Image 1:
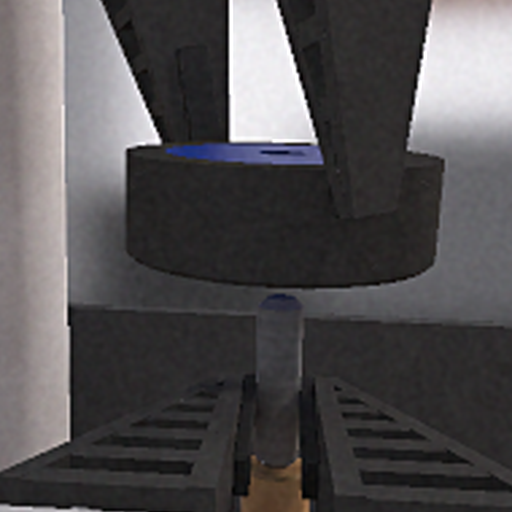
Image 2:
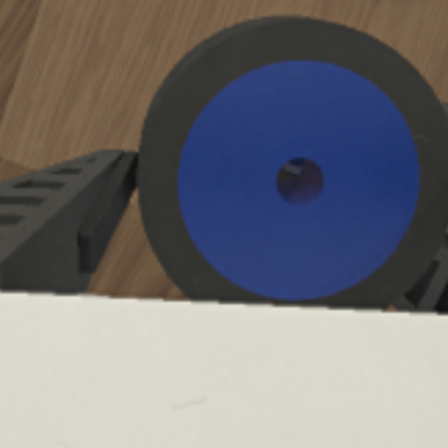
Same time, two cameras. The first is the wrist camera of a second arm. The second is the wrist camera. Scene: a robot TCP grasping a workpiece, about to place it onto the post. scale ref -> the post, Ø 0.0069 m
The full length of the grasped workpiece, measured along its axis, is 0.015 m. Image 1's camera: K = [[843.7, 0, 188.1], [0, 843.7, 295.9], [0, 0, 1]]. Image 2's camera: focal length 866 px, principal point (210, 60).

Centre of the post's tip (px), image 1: (281, 296)
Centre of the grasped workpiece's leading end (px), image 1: (277, 253)
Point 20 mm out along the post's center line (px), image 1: (285, 163)
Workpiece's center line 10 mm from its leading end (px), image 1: (280, 188)
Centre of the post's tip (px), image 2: (298, 155)
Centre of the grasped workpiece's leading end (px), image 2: (283, 159)
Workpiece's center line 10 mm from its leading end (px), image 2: (293, 173)
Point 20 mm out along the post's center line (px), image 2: (317, 184)
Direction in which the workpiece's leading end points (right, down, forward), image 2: [-0.07, -0.10, 0.99]
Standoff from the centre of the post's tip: 6.1 mm
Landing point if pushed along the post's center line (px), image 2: (278, 151)
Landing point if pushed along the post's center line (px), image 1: (276, 292)
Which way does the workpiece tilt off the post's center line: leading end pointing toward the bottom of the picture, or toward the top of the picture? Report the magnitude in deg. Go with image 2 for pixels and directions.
0°
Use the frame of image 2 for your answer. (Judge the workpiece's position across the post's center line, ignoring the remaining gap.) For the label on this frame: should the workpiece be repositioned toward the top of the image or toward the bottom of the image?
Bottom
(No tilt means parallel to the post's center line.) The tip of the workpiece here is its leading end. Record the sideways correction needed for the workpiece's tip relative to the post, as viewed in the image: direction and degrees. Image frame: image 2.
Right, 2°
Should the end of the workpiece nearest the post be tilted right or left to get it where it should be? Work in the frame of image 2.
right
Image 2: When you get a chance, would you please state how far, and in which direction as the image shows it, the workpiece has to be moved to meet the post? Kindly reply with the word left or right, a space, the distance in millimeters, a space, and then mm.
right 3.4 mm
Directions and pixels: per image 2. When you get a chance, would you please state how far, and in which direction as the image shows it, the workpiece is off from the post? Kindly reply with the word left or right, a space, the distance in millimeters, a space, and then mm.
left 3.4 mm
